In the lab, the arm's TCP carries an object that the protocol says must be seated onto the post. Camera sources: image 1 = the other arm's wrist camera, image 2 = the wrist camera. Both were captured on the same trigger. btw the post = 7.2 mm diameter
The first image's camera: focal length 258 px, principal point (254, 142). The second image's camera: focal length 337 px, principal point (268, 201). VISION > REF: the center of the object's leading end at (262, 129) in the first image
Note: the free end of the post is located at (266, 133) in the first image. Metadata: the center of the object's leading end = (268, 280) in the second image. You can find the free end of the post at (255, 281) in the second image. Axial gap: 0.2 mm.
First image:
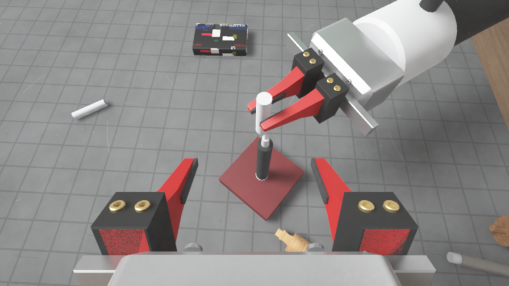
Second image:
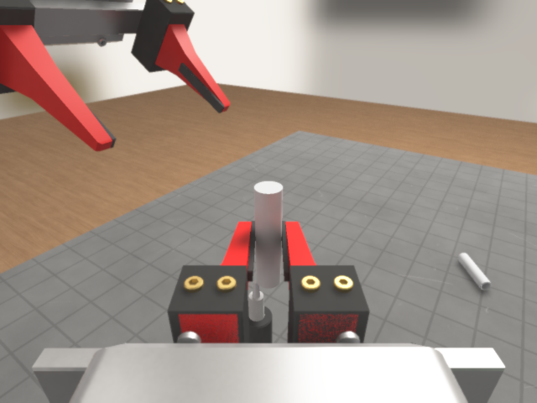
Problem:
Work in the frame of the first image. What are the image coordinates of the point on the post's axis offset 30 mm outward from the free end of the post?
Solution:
(268, 115)

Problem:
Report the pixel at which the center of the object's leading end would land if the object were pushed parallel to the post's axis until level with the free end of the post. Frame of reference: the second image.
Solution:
(268, 280)

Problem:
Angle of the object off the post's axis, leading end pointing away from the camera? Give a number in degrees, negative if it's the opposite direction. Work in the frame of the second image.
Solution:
+0.1

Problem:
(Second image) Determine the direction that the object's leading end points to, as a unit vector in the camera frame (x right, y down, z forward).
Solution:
[0.00, 0.88, 0.48]

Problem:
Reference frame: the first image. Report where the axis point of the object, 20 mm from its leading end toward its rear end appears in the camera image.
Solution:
(262, 117)

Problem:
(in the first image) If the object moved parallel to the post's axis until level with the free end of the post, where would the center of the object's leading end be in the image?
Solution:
(262, 129)

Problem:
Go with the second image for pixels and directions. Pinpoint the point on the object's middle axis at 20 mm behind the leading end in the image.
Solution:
(268, 242)

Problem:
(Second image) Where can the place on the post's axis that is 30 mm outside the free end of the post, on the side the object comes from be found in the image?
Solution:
(254, 222)
